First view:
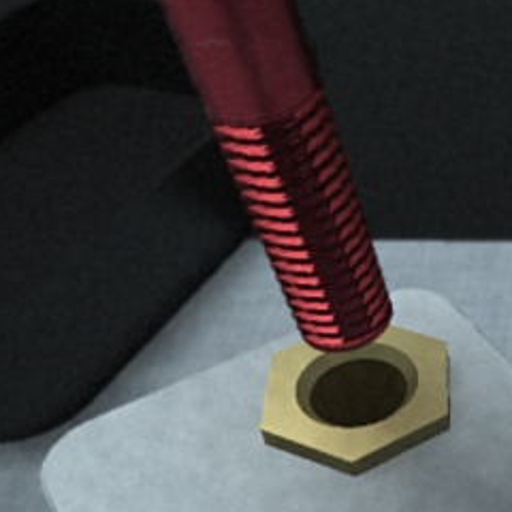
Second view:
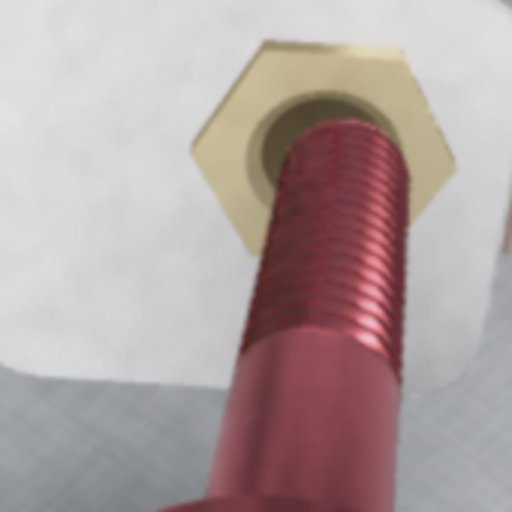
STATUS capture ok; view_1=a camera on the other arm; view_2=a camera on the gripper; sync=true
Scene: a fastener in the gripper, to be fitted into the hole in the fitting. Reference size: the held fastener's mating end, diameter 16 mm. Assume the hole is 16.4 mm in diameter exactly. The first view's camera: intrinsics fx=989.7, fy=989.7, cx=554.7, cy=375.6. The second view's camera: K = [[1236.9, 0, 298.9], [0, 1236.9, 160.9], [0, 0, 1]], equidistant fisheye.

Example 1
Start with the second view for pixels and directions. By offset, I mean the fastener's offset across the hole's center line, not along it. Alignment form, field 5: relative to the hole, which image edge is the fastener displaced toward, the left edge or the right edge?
Right edge
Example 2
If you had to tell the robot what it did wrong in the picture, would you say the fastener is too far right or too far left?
I'd say it's too far right.
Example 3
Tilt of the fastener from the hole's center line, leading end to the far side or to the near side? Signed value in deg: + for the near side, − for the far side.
-1
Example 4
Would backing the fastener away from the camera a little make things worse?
No
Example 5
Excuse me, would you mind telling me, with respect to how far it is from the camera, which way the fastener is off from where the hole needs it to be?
Too near the camera
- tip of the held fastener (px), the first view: [347, 320]
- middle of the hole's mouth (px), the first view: [357, 383]
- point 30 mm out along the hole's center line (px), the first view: [324, 237]
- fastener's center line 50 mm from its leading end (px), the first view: [242, 38]
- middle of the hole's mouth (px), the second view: [324, 162]
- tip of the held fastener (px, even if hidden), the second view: [345, 176]
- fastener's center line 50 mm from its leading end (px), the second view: [307, 450]
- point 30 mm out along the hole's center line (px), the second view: [333, 292]
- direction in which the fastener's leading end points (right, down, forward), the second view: [0.10, -0.46, 0.88]
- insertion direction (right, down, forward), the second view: [-0.01, -0.47, 0.88]
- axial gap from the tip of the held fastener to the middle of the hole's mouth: 10.4 mm
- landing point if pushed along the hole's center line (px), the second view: [341, 137]
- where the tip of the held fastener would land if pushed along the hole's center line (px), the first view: [357, 366]
